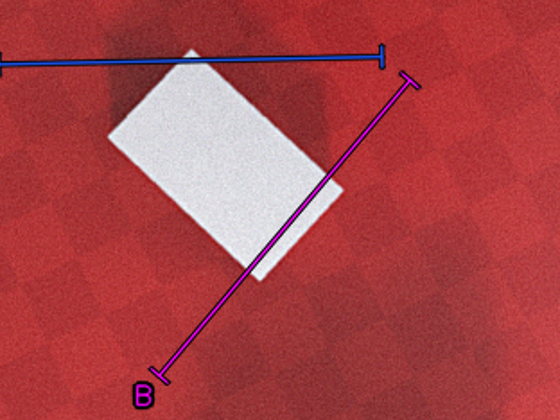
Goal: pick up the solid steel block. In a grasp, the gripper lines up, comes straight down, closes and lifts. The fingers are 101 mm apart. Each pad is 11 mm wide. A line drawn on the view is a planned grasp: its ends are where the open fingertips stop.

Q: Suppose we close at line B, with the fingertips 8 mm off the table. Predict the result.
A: It's held firmly, and lifts cleanly.
